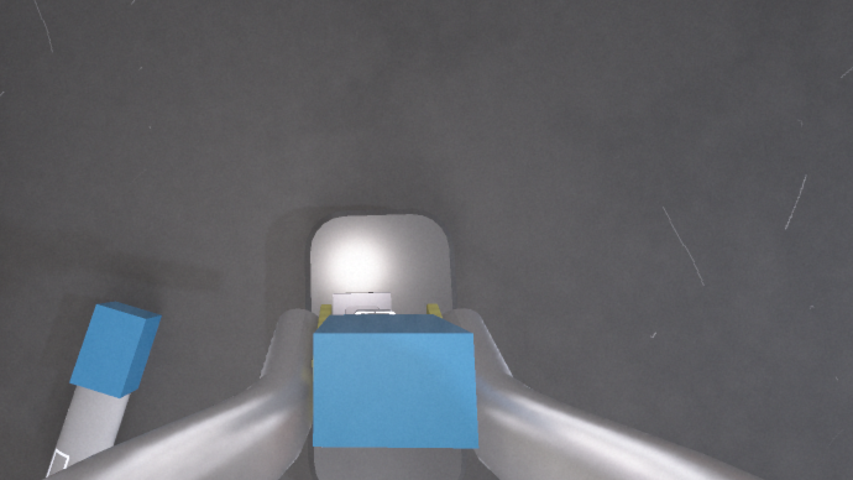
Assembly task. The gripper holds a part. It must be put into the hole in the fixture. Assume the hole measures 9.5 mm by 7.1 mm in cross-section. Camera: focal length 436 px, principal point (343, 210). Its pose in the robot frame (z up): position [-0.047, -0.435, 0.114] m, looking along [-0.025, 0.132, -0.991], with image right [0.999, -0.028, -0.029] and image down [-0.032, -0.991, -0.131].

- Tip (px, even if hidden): (373, 323)
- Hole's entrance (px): (362, 318)
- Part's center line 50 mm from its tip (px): (386, 364)
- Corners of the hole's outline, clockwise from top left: (345, 306), (378, 305), (379, 331), (346, 332)
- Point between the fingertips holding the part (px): (378, 331)
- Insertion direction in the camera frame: [0.03, 0.13, 0.99]
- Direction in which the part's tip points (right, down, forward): [0.04, 0.15, 0.99]
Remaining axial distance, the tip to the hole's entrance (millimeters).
Can't tell exactly from nearly end-on: roughly 16 to 30 mm. A look from the side would help.
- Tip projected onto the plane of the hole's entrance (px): (371, 314)
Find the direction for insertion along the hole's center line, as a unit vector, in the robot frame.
[0.00, 0.00, -1.00]
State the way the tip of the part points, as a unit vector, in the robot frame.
[0.01, -0.02, -1.00]
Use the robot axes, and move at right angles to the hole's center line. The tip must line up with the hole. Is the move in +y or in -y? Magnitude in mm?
-y, 0.9 mm
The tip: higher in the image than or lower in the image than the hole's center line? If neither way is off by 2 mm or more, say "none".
none
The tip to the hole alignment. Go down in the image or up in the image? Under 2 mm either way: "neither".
neither
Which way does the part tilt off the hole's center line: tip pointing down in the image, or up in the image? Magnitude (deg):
Down, 1°
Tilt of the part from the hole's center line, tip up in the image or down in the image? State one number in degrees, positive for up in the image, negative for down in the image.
-1
